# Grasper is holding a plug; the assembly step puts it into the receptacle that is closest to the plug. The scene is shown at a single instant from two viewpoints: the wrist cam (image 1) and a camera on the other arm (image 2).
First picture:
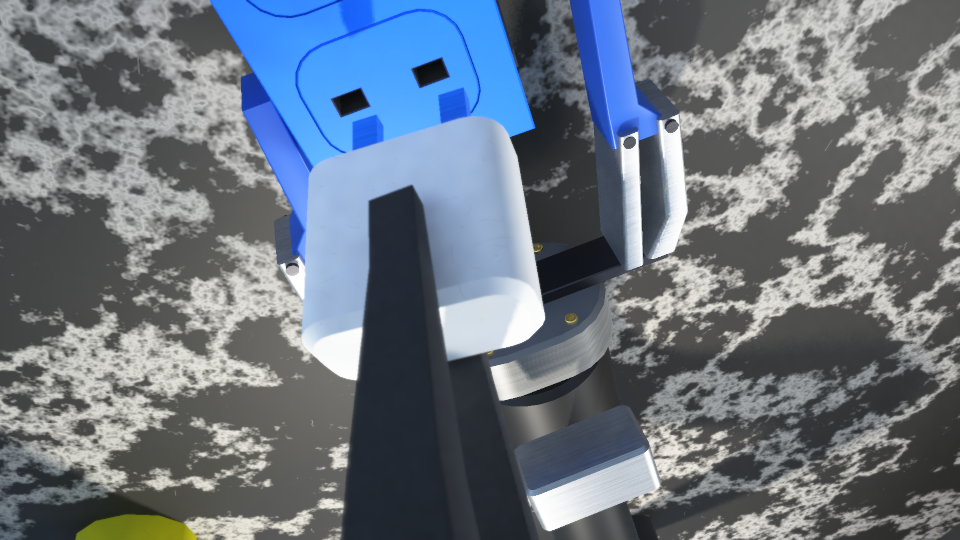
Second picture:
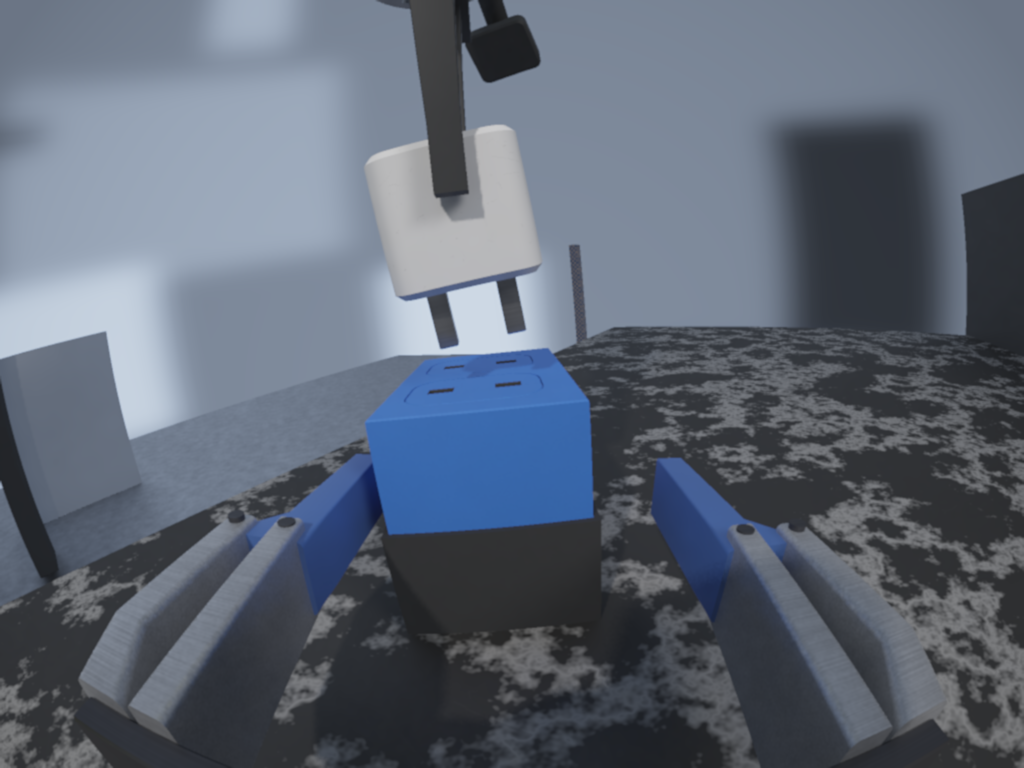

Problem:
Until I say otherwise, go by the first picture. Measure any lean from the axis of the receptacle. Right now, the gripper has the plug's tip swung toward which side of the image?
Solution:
Right

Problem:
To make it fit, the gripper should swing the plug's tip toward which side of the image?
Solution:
Left

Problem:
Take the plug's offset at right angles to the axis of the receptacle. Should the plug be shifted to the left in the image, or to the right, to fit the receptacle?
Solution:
It should be shifted to the left.

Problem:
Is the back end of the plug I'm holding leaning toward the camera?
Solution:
No.

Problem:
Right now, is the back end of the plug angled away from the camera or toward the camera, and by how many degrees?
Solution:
Away from the camera, 10 degrees

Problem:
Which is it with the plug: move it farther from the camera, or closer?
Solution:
Move it farther from the camera, 2.7 mm.

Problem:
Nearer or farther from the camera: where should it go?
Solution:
farther
